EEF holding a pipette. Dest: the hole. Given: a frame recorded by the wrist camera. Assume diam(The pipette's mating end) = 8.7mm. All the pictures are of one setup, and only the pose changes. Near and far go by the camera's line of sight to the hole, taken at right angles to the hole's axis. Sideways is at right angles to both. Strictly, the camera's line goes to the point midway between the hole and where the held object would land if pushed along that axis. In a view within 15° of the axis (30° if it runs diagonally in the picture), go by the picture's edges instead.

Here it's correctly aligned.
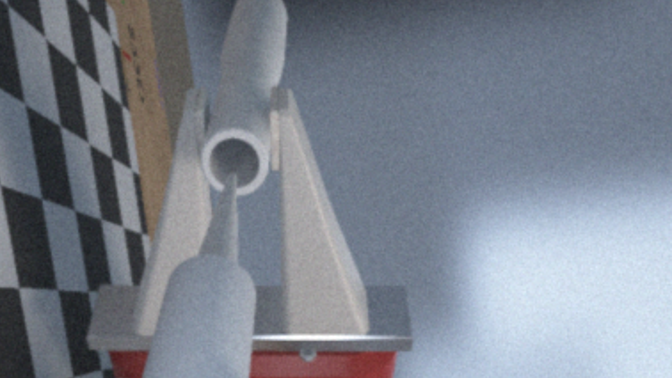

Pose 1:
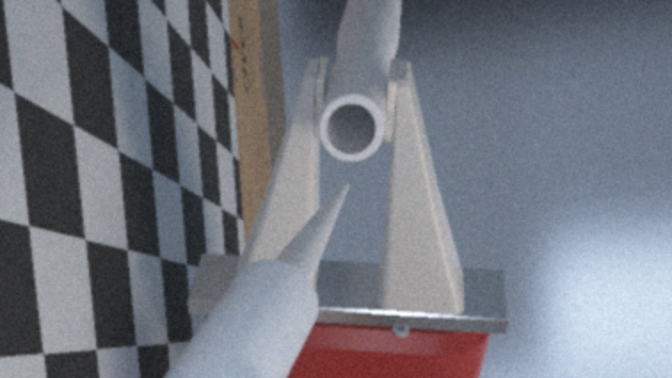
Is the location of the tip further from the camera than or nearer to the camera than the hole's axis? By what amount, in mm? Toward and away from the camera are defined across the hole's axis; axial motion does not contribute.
4.5 mm further
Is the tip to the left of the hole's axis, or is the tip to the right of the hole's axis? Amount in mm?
0.9 mm right
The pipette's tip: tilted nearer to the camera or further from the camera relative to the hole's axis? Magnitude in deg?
1 deg nearer

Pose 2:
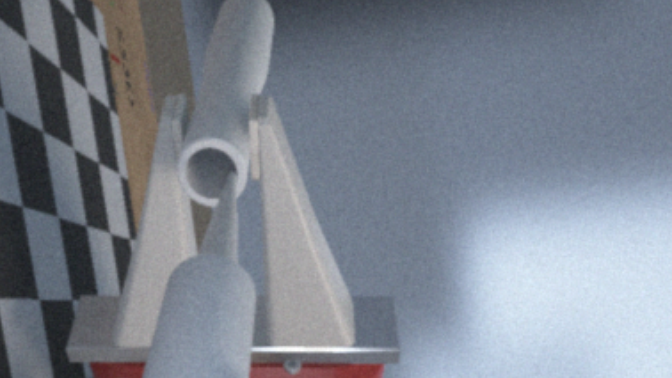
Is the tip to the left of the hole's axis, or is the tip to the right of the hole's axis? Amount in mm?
4.3 mm right
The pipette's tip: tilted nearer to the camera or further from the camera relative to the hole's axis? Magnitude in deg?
0 deg

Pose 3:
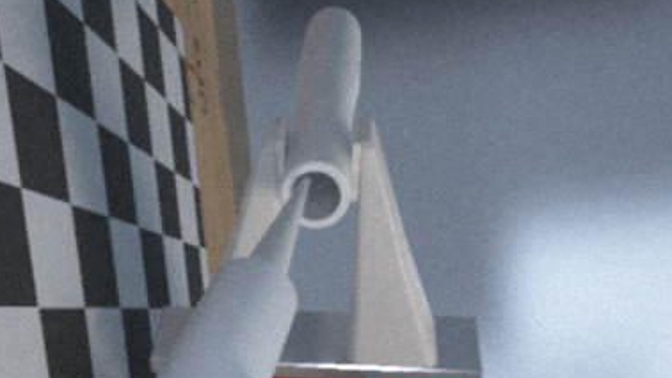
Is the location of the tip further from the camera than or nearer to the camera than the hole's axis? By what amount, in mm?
3.2 mm nearer
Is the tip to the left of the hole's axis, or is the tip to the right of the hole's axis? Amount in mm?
2.3 mm left

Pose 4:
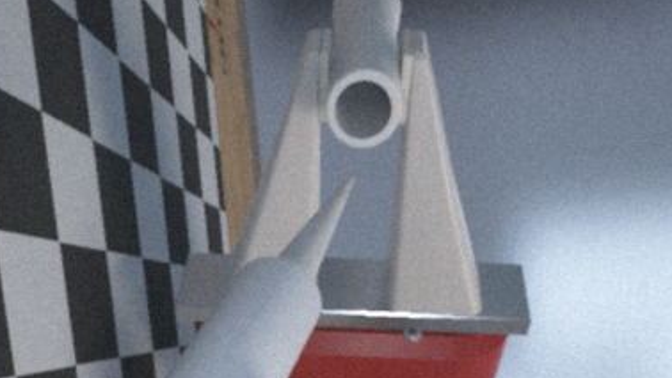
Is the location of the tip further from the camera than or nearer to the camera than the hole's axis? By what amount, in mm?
13.3 mm further
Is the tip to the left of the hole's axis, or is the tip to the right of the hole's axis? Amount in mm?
1.9 mm left
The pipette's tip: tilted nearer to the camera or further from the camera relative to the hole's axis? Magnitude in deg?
0 deg

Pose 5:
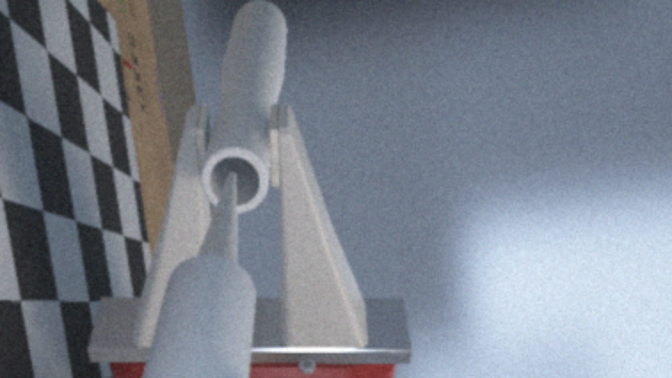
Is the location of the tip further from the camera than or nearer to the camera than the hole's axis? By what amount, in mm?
3.5 mm nearer
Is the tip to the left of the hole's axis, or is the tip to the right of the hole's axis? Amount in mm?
0.7 mm left
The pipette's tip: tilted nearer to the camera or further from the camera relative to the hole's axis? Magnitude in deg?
0 deg

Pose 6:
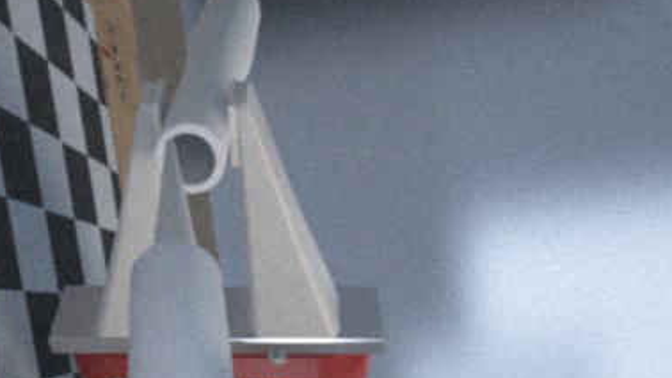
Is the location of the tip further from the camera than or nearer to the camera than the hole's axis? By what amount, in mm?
2.7 mm nearer
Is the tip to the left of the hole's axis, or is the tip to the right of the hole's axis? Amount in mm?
4.8 mm left
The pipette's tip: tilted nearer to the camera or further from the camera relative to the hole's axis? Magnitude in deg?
2 deg nearer
